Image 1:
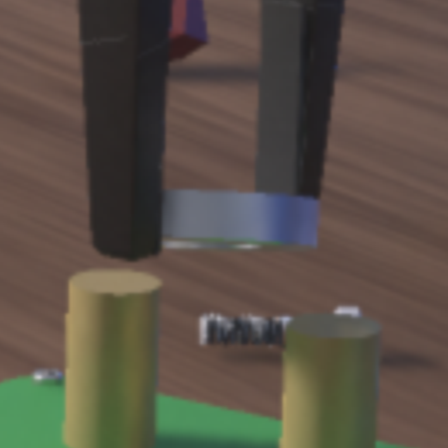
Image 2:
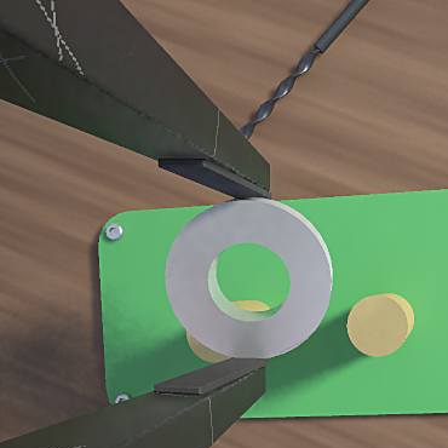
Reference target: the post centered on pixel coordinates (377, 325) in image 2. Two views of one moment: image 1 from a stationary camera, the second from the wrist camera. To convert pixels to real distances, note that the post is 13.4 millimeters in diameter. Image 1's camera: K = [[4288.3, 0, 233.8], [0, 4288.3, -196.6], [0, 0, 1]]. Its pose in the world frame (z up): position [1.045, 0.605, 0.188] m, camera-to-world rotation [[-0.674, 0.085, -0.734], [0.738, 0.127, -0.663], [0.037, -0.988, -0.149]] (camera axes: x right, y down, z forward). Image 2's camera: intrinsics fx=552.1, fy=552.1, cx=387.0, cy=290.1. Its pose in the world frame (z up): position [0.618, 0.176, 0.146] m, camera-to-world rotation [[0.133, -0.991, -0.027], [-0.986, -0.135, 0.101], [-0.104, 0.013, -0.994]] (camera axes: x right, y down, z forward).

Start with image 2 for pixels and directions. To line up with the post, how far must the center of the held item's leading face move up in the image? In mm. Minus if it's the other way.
-11.0
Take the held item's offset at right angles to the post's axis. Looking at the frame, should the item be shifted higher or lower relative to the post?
Lower
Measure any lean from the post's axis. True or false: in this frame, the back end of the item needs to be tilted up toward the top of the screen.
True
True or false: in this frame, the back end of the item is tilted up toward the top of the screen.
False
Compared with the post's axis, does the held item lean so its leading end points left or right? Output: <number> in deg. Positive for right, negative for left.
-9.6
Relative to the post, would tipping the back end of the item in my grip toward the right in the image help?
No
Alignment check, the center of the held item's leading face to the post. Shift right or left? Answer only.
Right
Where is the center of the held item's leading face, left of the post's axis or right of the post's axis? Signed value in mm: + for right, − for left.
-23.3
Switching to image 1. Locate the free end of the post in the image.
(115, 281)
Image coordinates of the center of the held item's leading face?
(205, 245)
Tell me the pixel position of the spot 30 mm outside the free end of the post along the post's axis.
(122, 78)
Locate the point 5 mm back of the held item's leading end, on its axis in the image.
(207, 209)
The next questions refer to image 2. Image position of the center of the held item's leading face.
(255, 274)
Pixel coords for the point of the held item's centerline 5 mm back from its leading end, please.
(250, 280)
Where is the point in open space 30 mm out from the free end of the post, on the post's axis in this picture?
(354, 340)
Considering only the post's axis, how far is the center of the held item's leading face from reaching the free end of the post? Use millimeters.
11.6 mm
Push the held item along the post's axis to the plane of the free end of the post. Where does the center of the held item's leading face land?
(273, 275)
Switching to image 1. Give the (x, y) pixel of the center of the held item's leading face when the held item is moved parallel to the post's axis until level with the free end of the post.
(202, 326)
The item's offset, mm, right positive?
12.7 mm
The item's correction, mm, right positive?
-12.7 mm
